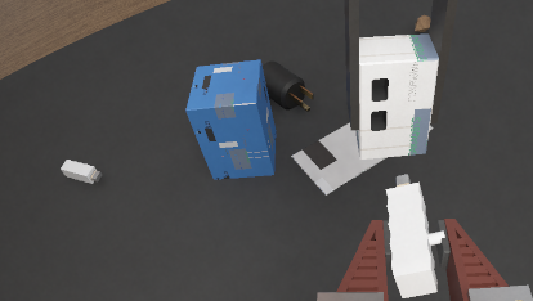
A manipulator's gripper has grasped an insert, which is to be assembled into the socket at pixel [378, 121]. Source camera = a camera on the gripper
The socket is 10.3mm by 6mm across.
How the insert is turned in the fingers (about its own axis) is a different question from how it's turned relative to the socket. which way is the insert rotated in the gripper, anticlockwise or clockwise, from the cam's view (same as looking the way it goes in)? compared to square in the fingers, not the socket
anticlockwise
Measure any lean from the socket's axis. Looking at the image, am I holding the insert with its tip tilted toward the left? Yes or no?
No
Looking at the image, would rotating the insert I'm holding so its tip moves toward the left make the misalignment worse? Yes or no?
No
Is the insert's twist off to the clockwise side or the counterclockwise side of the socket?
counterclockwise
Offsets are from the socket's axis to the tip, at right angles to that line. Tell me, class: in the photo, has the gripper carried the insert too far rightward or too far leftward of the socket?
It has carried it too far rightward.
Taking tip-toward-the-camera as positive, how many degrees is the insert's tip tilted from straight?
-12 degrees
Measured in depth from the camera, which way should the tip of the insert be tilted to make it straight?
Toward the camera
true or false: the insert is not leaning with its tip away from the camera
false
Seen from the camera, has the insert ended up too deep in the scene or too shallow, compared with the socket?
Too deep
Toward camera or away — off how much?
11.4 mm away from the camera.
